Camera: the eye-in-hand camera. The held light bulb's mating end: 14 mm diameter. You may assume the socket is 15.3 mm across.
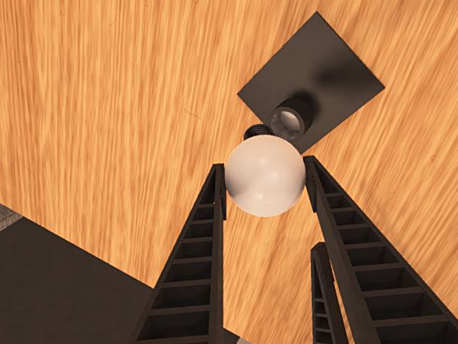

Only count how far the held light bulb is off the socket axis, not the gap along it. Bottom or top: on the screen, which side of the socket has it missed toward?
top
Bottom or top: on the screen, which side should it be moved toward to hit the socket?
bottom
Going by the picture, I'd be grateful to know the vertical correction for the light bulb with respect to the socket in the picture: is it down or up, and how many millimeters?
Down, 6.9 mm
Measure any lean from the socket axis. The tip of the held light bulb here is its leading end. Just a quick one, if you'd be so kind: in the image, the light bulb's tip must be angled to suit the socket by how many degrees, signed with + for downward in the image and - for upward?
+3°
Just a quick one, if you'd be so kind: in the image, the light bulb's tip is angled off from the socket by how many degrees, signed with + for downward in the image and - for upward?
-3°
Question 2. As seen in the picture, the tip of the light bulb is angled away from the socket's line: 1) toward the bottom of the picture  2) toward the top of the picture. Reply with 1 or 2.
2
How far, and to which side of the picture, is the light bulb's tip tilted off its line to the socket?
27° to the left
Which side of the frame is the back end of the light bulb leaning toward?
Right
